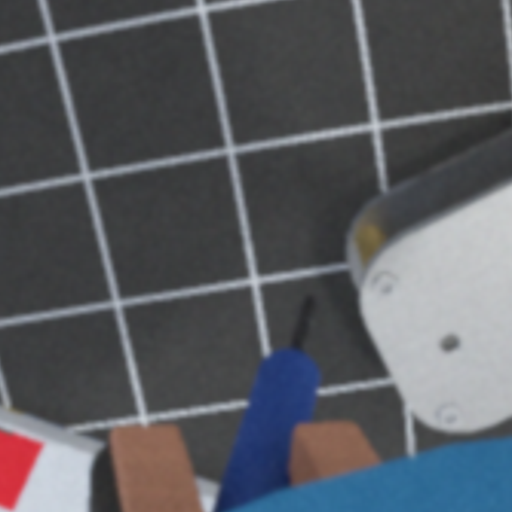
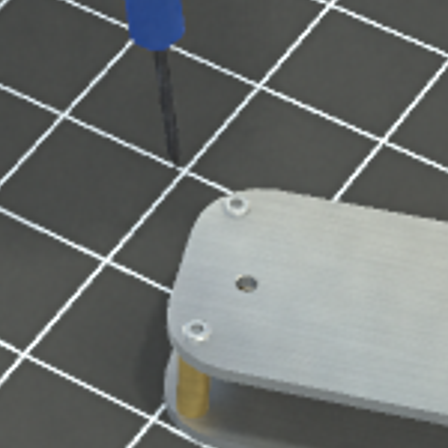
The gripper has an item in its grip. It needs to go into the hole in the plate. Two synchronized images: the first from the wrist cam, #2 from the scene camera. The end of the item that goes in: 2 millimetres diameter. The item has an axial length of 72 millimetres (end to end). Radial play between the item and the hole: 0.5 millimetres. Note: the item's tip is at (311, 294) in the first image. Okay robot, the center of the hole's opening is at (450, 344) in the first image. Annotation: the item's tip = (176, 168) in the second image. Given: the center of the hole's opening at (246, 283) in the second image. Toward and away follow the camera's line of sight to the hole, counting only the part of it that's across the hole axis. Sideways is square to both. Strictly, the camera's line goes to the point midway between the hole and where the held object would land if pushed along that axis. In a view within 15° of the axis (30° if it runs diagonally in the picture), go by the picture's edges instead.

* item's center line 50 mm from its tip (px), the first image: (259, 480)
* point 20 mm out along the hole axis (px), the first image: (477, 412)
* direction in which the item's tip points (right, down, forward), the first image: [0.34, -0.46, 0.82]
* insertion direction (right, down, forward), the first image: [0.13, -0.49, 0.86]
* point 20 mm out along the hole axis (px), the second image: (253, 191)
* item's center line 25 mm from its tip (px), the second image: (157, 34)
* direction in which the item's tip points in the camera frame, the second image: [0.16, 0.75, 0.64]
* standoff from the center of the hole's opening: 1.6 mm
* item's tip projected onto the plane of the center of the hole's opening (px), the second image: (176, 175)
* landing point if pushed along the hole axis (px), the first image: (310, 289)

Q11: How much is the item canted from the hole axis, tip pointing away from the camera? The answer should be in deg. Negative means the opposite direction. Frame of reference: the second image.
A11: -8.6

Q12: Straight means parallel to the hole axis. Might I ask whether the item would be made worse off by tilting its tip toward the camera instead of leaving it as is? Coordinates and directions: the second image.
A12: Yes

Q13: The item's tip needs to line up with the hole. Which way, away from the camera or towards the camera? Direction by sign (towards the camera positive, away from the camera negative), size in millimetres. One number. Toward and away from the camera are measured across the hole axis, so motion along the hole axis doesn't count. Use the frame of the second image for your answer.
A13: 21.6

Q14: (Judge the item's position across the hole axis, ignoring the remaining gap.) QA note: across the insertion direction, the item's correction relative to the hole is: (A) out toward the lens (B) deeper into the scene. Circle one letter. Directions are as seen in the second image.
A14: A

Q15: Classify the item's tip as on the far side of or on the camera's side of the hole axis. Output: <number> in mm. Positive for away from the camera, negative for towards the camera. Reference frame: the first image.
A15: -16.6

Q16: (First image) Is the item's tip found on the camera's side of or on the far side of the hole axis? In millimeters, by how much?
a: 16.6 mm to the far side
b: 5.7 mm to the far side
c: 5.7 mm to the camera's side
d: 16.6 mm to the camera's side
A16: d
